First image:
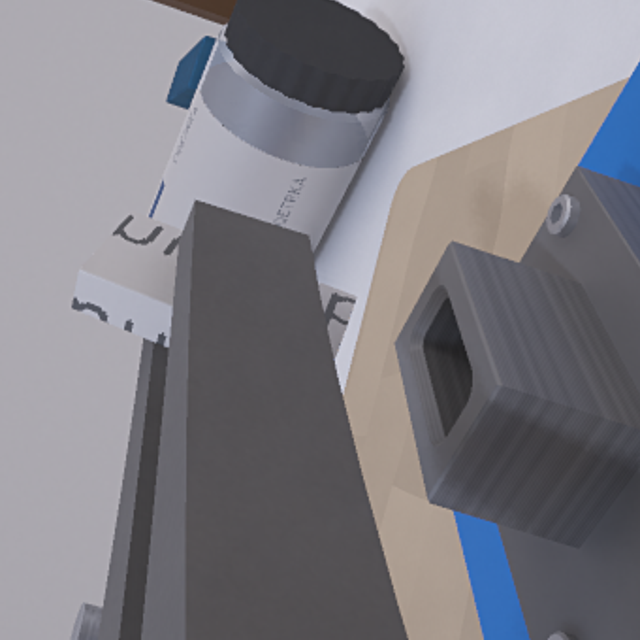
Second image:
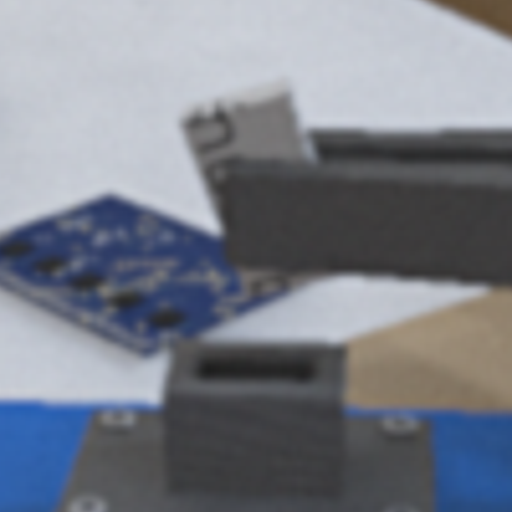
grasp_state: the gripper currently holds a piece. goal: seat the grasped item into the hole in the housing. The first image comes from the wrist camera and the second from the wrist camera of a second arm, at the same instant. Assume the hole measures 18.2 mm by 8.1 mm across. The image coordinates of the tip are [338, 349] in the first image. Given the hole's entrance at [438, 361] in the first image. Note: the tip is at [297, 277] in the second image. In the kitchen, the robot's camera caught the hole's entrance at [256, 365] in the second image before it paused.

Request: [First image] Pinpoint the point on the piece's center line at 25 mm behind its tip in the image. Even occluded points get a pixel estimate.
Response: [130, 268]
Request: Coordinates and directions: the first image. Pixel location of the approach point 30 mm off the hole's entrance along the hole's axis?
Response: [196, 283]
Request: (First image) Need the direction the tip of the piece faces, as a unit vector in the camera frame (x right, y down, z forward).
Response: [0.92, 0.33, -0.22]
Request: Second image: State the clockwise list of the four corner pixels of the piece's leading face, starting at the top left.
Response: [248, 280], [347, 255], [347, 274], [246, 300]
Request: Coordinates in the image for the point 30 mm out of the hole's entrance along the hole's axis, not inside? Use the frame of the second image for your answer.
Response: [252, 173]
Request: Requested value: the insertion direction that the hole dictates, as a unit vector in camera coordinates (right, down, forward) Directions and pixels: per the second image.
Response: [0.02, 0.81, 0.59]
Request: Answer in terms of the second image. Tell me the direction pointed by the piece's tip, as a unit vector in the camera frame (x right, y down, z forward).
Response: [0.32, 0.71, 0.63]
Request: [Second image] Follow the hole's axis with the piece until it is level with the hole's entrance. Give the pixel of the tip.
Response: [297, 361]
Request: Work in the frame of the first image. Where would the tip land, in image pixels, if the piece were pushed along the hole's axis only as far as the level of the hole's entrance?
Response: [454, 386]
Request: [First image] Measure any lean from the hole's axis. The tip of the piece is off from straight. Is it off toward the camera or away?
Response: toward
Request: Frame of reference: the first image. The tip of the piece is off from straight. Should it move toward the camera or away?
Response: away
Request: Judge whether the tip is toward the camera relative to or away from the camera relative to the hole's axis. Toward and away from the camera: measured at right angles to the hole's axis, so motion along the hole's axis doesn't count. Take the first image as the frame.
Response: toward
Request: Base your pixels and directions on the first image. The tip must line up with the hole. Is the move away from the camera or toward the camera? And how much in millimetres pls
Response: away, 5.9 mm
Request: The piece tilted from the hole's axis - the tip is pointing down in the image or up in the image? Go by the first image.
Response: down
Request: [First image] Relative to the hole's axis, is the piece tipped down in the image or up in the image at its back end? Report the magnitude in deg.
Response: up, 4°
